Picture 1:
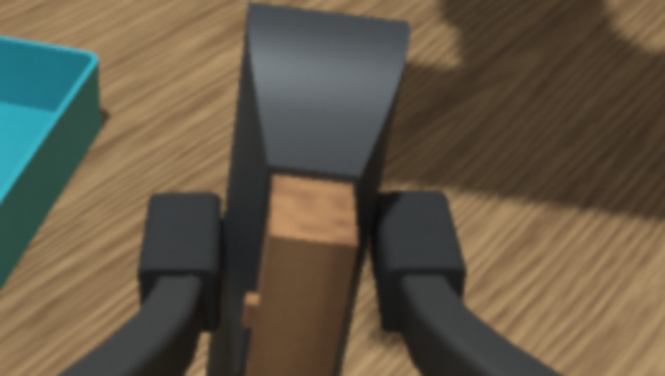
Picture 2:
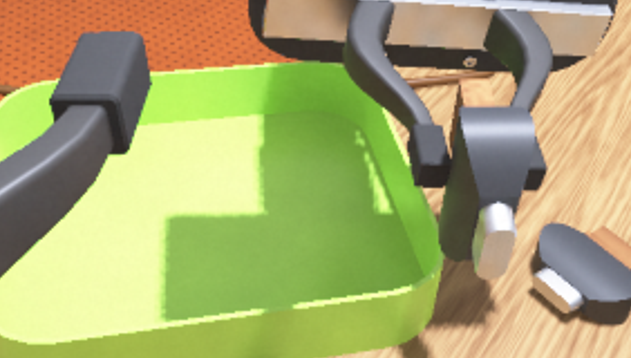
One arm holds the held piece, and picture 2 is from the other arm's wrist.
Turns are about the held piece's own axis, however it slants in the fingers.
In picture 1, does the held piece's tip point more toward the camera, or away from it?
Away
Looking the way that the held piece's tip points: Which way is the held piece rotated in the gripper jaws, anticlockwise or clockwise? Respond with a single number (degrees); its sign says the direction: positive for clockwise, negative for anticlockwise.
7
